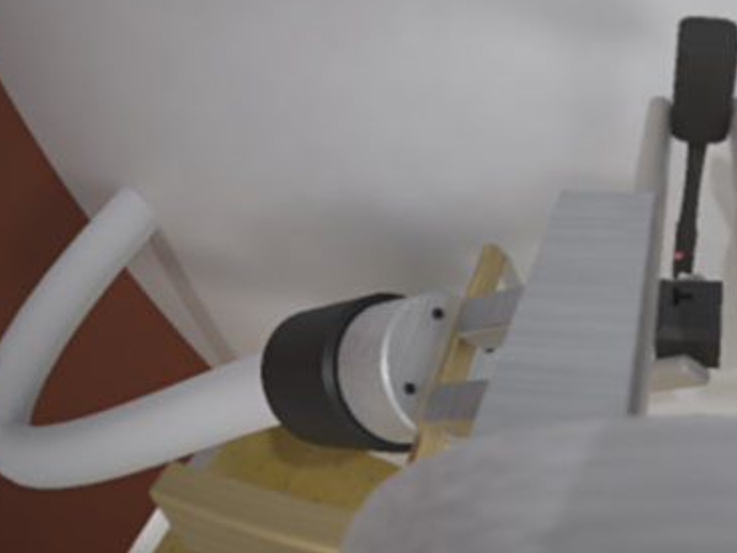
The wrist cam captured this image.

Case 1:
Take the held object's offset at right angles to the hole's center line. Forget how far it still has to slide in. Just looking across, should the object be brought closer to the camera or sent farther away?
closer
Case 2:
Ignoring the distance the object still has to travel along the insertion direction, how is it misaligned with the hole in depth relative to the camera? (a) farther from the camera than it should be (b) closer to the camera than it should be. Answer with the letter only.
a
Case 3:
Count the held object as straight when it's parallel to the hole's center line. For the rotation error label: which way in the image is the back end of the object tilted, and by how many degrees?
Right, 5°
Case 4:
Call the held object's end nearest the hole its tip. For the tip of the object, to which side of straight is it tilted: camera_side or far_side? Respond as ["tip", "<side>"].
["tip", "camera_side"]
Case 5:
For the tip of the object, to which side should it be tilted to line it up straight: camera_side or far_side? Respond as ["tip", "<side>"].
["tip", "far_side"]
